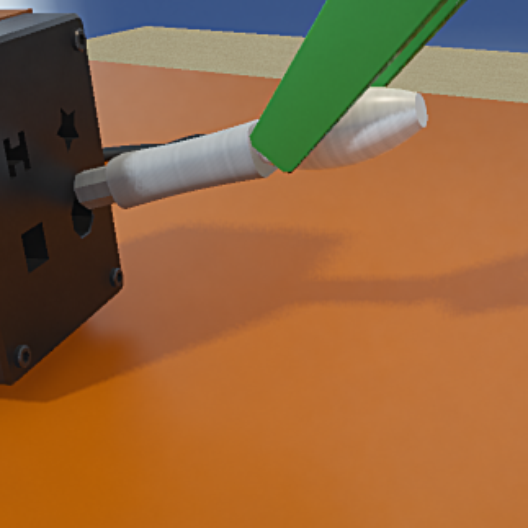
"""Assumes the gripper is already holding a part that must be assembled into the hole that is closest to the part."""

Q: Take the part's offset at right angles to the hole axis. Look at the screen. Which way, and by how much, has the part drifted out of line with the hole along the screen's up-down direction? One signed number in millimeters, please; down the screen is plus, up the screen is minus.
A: -5.7 mm
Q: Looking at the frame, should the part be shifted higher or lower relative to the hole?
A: Lower
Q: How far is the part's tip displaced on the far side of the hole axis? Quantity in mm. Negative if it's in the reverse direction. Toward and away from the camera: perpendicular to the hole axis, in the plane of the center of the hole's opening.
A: -1.0
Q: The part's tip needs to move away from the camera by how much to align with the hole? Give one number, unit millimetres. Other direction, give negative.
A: 1.0
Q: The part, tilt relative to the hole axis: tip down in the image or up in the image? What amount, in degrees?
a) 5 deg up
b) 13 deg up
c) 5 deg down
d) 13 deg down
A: d
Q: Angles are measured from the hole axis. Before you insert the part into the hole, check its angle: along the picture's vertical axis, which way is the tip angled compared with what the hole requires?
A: Down
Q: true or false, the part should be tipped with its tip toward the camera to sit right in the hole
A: true
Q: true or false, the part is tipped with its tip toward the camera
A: false
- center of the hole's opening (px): [82, 215]
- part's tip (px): [85, 190]
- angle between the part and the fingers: 38 deg
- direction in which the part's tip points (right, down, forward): [-0.92, 0.13, 0.38]
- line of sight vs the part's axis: 56 deg
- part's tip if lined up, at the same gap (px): [87, 215]
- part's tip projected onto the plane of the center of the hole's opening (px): [80, 190]
